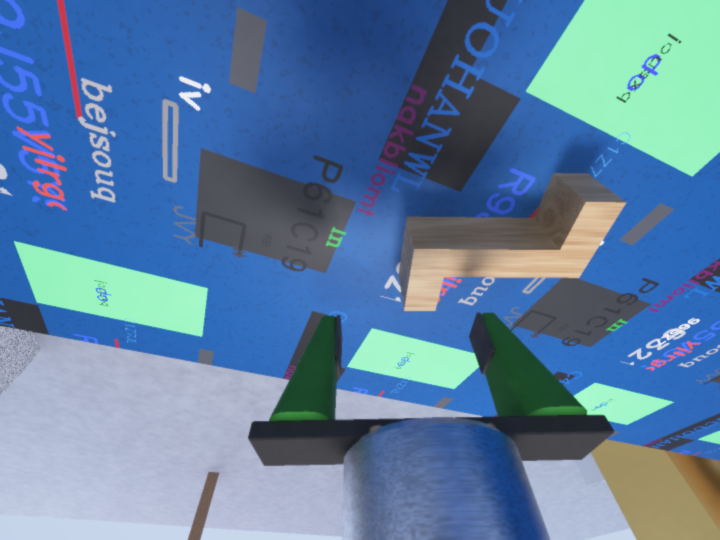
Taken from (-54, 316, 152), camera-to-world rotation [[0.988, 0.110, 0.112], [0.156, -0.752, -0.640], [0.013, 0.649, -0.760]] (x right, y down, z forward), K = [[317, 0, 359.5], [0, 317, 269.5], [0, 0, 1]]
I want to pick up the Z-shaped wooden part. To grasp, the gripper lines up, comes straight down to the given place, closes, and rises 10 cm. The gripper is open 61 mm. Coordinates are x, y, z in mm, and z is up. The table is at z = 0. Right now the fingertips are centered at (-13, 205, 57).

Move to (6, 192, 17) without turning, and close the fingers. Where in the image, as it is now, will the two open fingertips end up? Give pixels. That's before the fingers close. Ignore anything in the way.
(372, 291) and (474, 289)

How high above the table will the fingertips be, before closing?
17 mm

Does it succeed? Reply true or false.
true

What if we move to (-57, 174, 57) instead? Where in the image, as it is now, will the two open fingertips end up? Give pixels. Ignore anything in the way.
(248, 357) and (367, 355)
